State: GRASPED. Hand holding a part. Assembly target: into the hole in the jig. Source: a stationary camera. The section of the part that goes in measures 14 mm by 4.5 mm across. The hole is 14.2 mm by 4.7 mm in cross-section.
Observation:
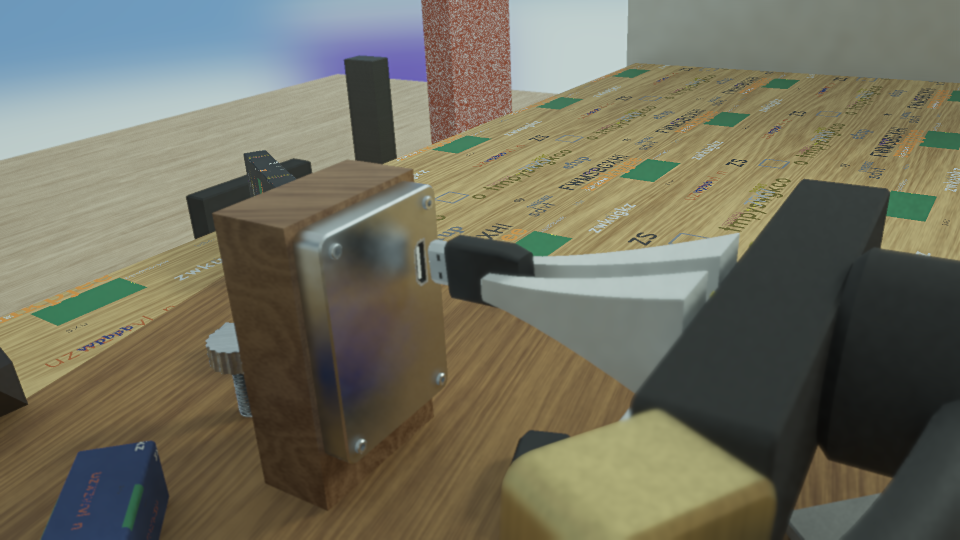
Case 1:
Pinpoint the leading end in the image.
[433, 262]

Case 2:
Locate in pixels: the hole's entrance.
[420, 263]

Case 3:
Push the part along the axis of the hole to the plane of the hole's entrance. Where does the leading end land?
[419, 259]

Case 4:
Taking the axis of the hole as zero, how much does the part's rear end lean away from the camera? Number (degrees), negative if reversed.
-5

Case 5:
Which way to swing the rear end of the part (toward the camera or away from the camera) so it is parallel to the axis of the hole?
Away

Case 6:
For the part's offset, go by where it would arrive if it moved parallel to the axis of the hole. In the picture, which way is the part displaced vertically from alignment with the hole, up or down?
Up

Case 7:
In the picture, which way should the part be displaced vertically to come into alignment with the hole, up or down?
Down

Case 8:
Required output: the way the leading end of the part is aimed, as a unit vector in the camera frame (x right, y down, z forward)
[-0.80, -0.15, 0.58]

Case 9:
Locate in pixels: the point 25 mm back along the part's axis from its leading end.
[497, 274]

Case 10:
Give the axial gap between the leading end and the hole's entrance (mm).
5.6 mm

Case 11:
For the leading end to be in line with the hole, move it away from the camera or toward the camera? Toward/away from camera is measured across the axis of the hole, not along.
Away
